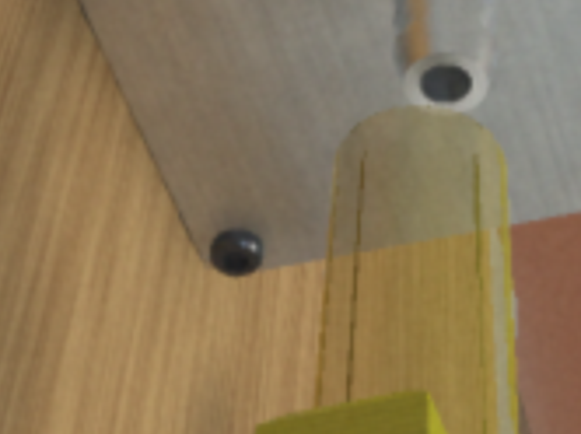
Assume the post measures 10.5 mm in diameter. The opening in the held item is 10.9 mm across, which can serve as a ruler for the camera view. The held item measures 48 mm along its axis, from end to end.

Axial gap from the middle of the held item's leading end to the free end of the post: 10 mm

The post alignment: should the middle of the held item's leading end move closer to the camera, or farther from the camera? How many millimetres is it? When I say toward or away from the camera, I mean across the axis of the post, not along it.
Closer, 1 mm

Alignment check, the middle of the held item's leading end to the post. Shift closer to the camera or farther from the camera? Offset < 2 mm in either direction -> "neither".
neither
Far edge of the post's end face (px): (446, 115)
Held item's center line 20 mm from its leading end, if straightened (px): (421, 360)

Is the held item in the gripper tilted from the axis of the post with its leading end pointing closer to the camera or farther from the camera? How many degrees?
Farther, 2.7°

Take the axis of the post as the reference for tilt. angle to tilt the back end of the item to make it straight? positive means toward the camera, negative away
-2.7°
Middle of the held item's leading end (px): (420, 169)
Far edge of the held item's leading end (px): (421, 233)

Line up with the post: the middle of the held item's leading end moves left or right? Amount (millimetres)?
Right, 3 mm
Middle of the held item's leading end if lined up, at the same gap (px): (447, 164)
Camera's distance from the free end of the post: 16.6 cm
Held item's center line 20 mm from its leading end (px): (416, 352)

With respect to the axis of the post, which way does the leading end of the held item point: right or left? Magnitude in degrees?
Right, 1.0°

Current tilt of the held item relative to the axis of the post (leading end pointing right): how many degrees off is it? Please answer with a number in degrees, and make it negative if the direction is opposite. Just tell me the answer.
+1.0
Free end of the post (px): (445, 84)
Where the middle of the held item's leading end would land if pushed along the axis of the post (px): (419, 88)
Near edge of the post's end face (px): (445, 52)
